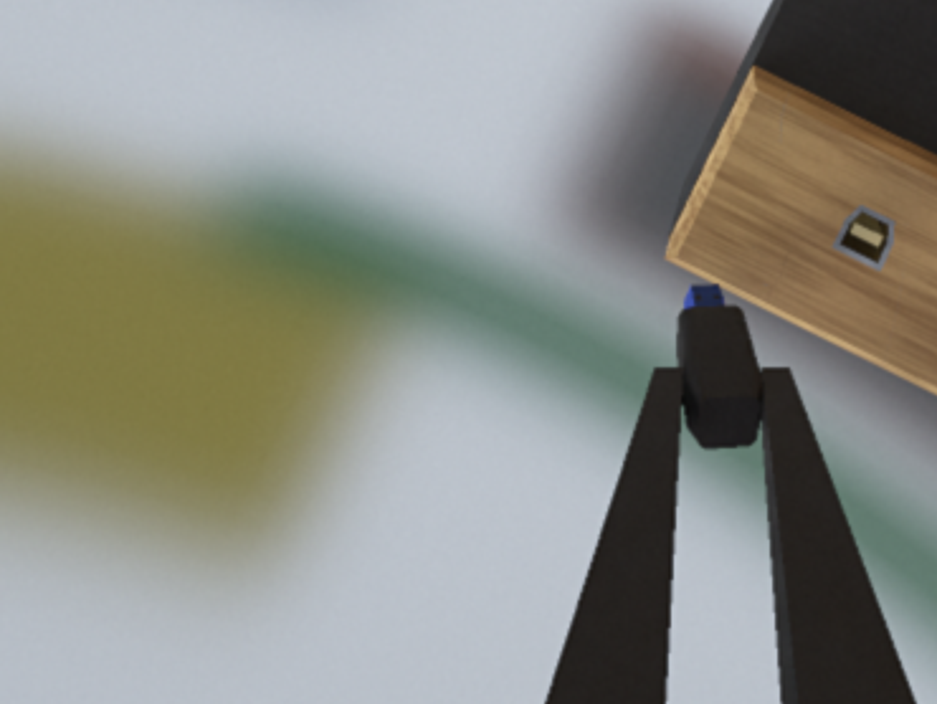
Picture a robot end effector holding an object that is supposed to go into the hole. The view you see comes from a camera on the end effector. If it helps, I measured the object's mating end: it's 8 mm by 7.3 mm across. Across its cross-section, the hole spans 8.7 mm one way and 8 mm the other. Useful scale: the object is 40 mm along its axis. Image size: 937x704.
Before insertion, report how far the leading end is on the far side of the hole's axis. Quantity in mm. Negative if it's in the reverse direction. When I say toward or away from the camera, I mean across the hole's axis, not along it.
8.9

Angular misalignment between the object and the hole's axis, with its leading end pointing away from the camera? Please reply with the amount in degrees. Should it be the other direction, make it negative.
-5

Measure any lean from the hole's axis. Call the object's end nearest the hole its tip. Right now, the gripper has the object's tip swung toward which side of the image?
Left

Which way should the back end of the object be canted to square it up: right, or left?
It should be canted left.

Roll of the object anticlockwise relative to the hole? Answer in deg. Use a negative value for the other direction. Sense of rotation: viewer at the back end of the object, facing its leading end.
24

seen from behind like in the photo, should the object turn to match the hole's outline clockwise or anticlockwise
clockwise

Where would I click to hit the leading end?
[704, 302]

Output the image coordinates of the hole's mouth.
[867, 236]

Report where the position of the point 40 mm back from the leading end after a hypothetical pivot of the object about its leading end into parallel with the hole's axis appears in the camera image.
[689, 405]

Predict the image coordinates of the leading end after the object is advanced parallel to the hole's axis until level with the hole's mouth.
[705, 291]
